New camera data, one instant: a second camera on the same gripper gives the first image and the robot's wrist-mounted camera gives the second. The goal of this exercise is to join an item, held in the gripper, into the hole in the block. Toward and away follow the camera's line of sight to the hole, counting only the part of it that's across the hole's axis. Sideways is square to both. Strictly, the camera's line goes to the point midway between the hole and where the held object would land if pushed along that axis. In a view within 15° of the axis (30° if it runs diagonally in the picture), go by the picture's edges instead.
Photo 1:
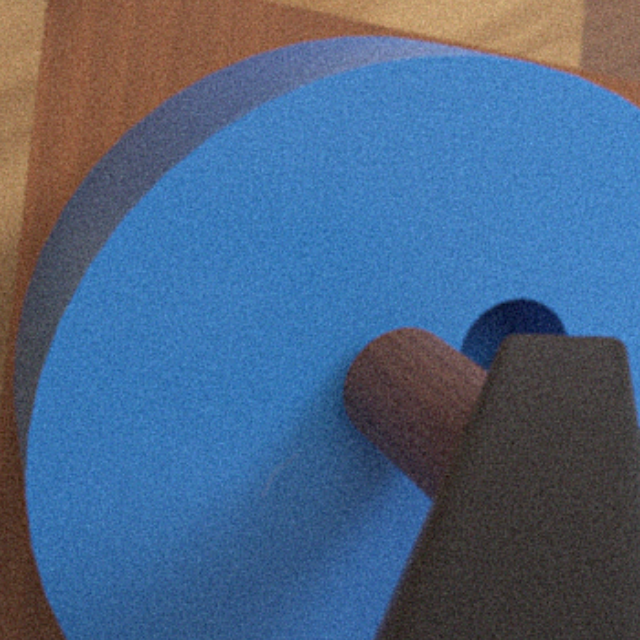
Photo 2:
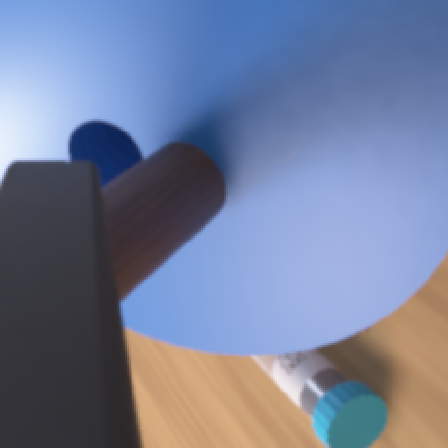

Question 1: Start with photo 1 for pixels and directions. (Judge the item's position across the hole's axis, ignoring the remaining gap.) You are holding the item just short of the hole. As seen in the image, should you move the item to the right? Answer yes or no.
Yes
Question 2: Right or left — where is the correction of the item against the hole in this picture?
Right
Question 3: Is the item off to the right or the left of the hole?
It's off to the left.
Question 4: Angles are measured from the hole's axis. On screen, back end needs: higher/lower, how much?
Higher, 5°
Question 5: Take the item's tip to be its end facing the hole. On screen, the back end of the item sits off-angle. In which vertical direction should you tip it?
Up
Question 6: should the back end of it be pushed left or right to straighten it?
left
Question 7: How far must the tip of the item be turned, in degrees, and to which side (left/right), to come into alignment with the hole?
7 degrees, right
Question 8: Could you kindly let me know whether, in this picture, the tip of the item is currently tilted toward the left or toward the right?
The tip is tilted toward the left.
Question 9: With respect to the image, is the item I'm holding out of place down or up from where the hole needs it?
down
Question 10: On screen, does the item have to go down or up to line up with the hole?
Up
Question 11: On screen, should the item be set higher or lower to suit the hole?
higher
